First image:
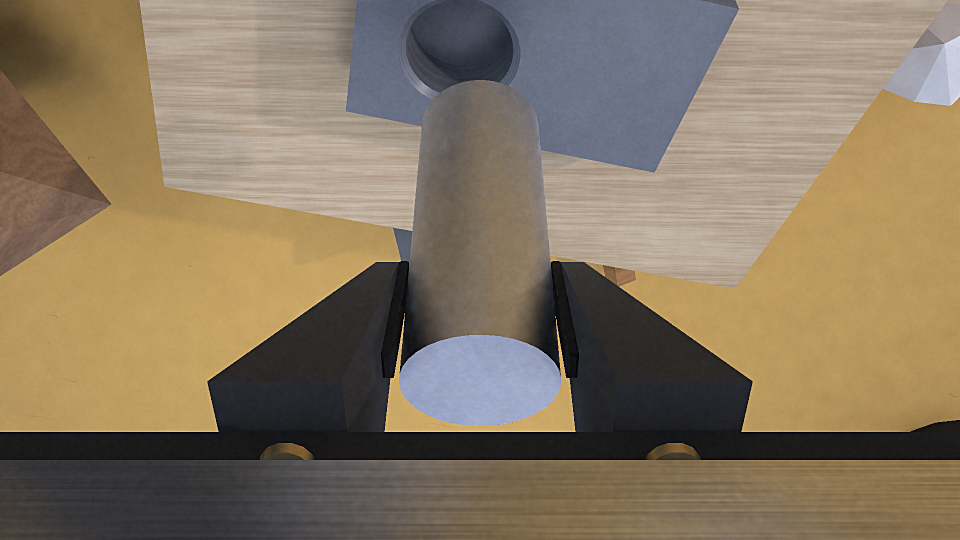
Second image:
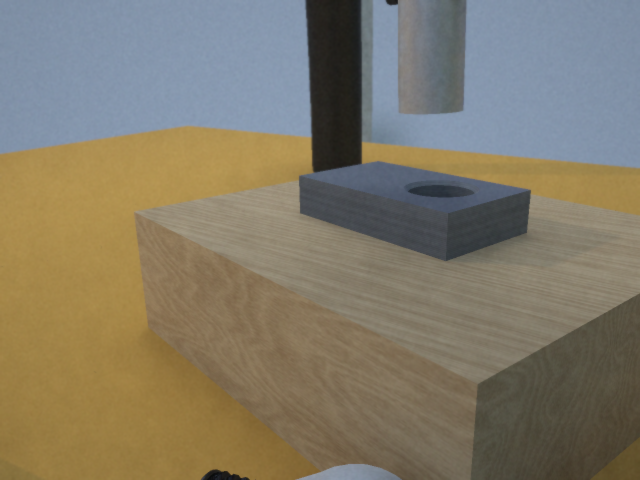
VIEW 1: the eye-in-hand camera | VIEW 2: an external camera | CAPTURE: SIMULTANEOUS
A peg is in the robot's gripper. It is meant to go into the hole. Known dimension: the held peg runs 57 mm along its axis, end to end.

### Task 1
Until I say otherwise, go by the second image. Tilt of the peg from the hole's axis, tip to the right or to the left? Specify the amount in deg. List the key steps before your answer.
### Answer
Tip at (430, 111)
30 mm back along its center line: (431, 19)
If it were straight, that would be at (434, 18)
The difference has a component of 2.6 px to the left
At about 3.07 px/mm, that's 2.6 / 3.07 = 0.8 mm
Its rear end leans asin(0.8 / 30) = 2° that way, so its tip points to the right
So: 2° right
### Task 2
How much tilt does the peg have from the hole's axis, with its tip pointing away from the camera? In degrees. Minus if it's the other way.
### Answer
-1
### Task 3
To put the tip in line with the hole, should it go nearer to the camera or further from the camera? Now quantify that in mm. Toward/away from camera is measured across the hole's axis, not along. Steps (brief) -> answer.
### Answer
The second image: tip at (430, 111), hole at (441, 188)
The first image: tip at (480, 130), hole at (459, 55)
Let g be the gap along the axis, d the offset away from the second image's camera, and s the offset to the right in the second image
s ≈ -4.8 mm
In the second image it looks 26.7 mm out along the axis: 0.97 g + 0.23 d = 26.7
In the first image it looks 13.3 mm out along the axis: 0.52 g + 0.71 d + 0.48 s = 13.3
Solving: g = 27.0 mm, d = 2.2 mm
So: 2.2 mm nearer
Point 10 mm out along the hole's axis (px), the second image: (442, 160)
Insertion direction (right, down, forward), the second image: [0.02, 0.95, 0.32]
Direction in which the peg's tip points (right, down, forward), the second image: [0.05, 0.95, 0.30]
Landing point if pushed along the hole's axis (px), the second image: (427, 186)
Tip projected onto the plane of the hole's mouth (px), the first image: (484, 55)
